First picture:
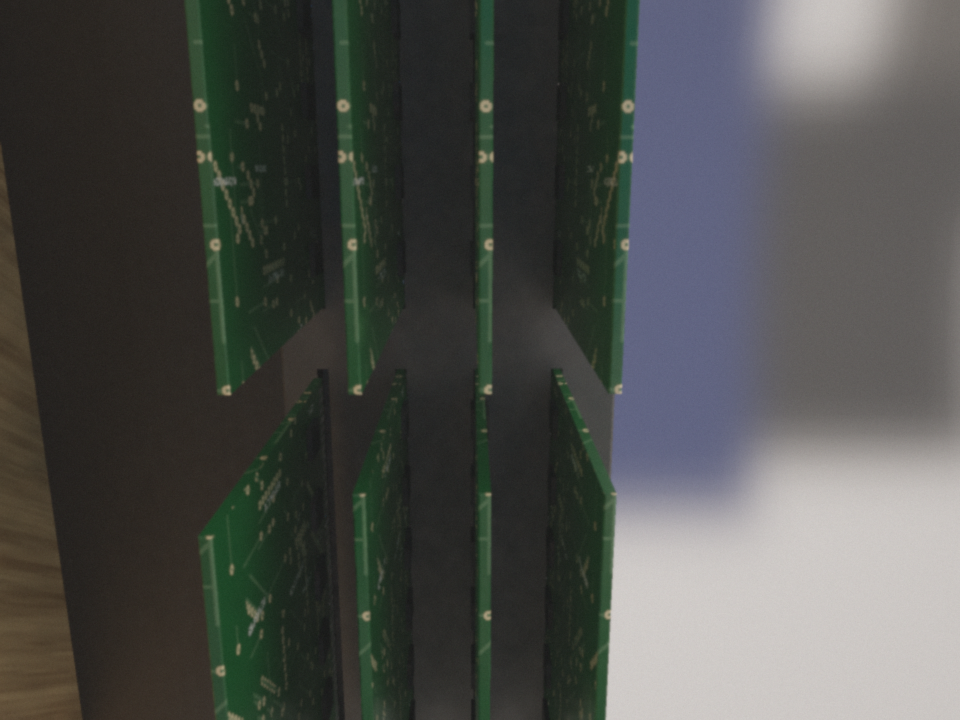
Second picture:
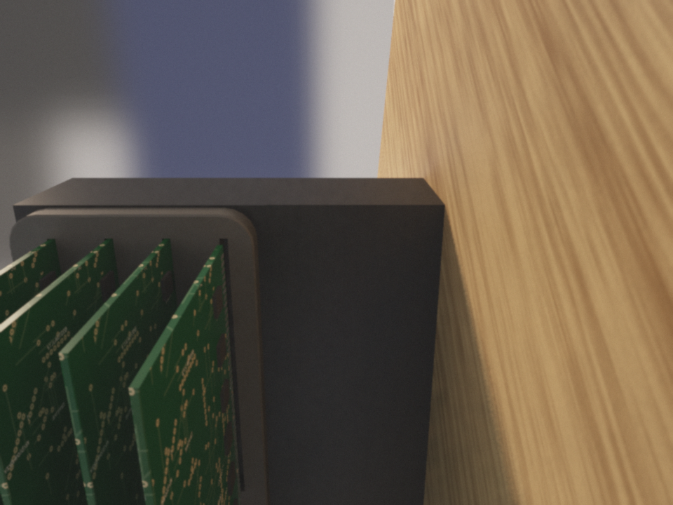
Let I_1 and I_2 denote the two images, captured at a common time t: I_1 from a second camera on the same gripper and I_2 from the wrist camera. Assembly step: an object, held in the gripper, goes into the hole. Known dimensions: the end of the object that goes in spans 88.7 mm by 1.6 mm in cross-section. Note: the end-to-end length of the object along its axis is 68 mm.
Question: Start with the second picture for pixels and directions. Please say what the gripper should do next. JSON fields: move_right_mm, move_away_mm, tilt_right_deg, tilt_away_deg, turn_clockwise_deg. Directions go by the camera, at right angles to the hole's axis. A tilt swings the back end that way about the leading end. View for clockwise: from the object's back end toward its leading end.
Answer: {"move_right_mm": 0.0, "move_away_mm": 0.1, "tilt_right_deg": 0, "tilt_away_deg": 0, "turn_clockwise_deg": 0}
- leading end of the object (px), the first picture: [328, 578]
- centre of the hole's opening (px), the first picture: [332, 566]
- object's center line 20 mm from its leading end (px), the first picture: [309, 634]
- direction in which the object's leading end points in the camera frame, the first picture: [-0.02, -0.24, 0.97]
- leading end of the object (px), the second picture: [230, 385]
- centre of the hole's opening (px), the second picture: [233, 376]
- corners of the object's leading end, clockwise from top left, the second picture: [217, 252], [223, 252], [241, 496], [236, 496]
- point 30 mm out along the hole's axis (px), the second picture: [213, 441]
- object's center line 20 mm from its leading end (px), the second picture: [217, 427]
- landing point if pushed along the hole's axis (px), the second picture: [233, 376]
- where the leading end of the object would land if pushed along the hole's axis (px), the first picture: [332, 567]

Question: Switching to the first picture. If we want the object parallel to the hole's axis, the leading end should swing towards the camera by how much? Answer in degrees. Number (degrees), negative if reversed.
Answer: 0
